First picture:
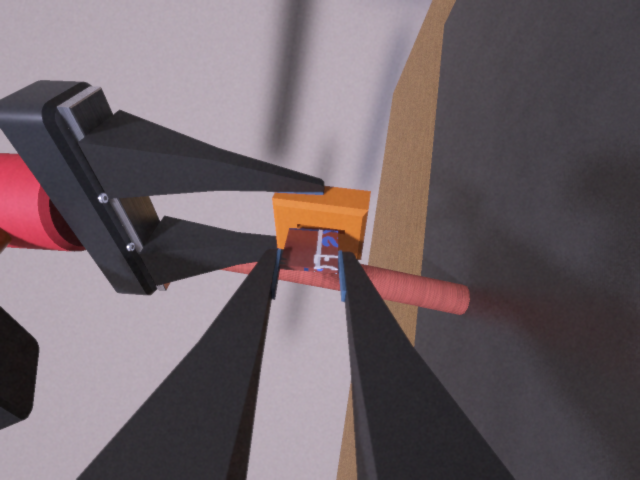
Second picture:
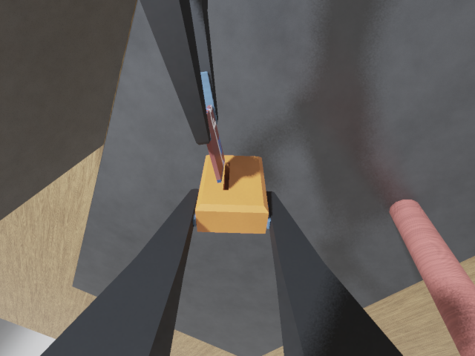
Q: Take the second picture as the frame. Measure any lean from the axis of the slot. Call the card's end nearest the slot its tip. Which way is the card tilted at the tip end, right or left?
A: Right
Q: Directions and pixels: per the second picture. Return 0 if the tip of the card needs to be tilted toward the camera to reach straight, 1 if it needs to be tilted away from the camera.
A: 1
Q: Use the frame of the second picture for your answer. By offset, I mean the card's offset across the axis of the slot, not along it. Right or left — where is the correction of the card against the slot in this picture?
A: Right
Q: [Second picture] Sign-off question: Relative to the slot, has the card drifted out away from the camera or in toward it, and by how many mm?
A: In toward the camera, 2.6 mm
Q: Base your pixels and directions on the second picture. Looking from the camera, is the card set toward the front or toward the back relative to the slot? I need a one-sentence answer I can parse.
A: It is set toward the front.
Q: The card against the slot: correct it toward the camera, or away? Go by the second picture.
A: away
